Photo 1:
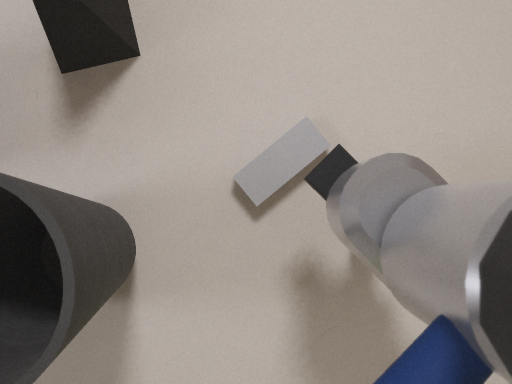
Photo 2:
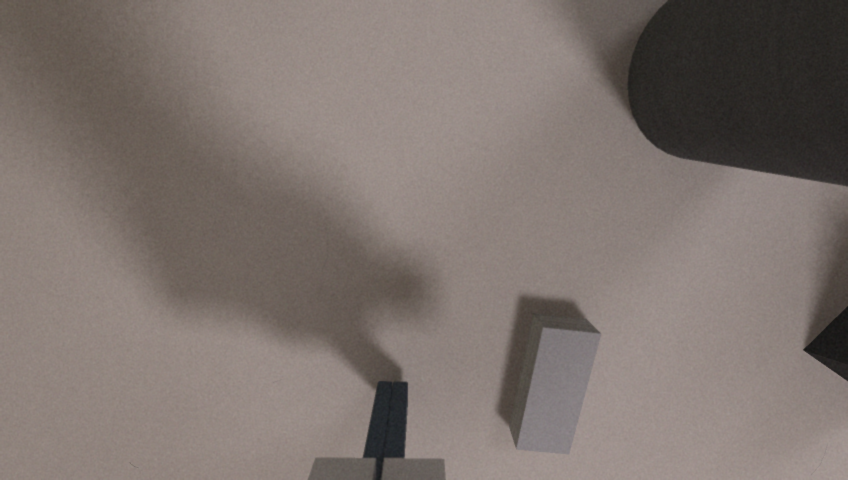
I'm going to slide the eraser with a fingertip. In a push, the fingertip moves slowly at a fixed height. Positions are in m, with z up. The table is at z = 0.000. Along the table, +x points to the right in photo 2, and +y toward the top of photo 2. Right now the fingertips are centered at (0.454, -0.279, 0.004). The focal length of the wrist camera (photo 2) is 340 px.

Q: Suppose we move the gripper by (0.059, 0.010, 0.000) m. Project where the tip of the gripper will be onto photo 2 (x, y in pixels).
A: (551, 368)

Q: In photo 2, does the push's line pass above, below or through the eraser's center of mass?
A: Above it

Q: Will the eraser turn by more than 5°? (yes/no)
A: yes

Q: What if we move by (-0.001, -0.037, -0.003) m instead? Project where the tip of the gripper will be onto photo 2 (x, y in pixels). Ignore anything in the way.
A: (394, 463)

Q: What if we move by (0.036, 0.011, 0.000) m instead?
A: (489, 366)
